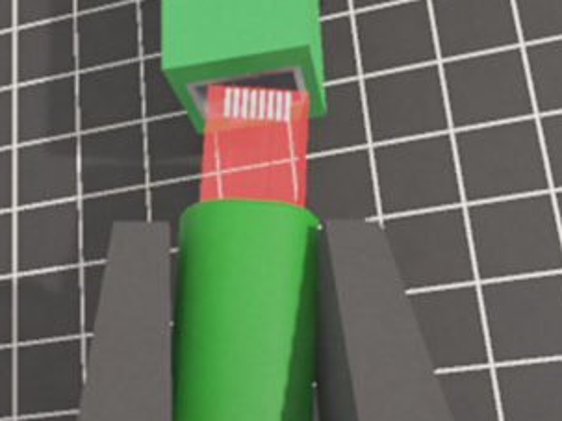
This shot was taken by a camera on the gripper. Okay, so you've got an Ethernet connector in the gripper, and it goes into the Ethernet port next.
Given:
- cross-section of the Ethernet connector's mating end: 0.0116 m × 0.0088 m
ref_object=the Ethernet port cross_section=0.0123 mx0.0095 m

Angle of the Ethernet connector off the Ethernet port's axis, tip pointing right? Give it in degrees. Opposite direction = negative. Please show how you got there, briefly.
Tip at (255, 100)
30 mm back along its center line: (243, 344)
If it were straight, that would be at (266, 343)
The difference has a component of 22.8 px left
At about 9.05 px/mm, that's 22.8 / 9.05 = 2.5 mm
Its tail end leans asin(2.5 / 30) = 5° that way, so its tip points right
So: +5

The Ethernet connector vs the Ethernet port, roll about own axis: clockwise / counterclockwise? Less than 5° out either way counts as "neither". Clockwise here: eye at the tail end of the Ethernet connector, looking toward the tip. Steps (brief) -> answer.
Across its tip, its midline runs from (207, 97) to (303, 104)
Matched to the Ethernet port, that would run from (209, 104) to (303, 97)
So it's rolled about 17° clockwise
So: clockwise

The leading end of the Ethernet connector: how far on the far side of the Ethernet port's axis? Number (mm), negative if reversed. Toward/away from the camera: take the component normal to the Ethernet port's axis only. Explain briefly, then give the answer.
Tip at (255, 100), Ethernet port at (248, 93)
Gap along the axis ≈ 2.9 mm
Pushed straight in, it lands at (254, 80)
Its miss has a component of 13.1 px to the near side
Scale that way ≈ 4.31 px/mm
Offset = 13.1 / 4.31 = 3.0 mm
So: -3.0
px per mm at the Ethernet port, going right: 8.0
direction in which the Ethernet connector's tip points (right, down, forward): [0.07, -0.97, 0.25]
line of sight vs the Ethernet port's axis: 60°
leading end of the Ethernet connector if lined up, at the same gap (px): (249, 114)
